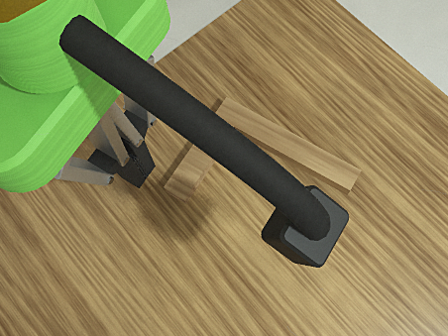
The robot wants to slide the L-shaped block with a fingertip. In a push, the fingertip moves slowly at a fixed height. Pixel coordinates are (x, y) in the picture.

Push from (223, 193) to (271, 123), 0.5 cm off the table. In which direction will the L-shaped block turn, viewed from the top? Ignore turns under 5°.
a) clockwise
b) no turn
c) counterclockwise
b
